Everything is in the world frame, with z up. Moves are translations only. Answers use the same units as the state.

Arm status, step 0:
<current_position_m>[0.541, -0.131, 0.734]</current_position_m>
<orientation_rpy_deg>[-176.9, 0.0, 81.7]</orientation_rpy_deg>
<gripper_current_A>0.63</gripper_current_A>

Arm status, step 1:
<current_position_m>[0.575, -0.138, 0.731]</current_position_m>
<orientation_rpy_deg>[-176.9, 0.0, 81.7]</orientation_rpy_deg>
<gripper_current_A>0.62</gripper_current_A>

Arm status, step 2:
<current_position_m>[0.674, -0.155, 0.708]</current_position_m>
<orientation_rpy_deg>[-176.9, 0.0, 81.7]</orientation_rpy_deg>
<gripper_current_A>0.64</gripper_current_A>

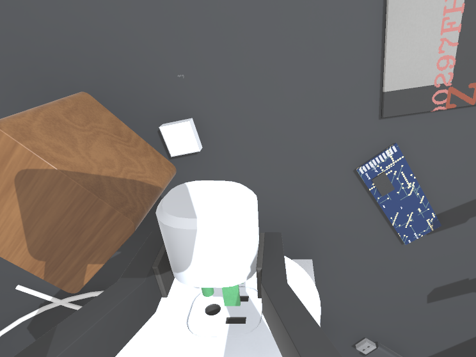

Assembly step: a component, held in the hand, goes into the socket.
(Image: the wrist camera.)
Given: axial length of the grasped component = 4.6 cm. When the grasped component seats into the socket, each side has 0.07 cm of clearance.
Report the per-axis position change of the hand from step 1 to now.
[0.099, -0.017, -0.023]
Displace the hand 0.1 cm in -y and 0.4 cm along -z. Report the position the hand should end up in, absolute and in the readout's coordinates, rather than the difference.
[0.674, -0.156, 0.704]
